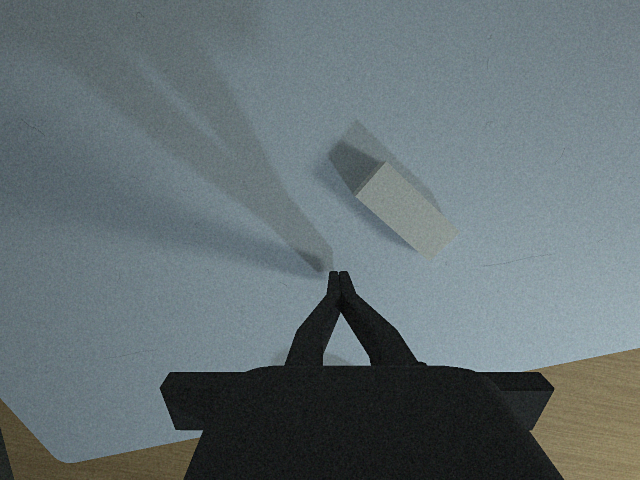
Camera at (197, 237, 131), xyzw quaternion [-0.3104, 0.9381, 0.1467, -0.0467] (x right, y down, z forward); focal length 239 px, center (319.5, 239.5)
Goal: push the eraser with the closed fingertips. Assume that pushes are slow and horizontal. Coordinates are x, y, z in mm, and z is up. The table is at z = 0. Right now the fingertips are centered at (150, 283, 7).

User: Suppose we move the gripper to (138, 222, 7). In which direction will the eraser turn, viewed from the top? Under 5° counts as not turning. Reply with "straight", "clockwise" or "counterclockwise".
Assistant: counterclockwise
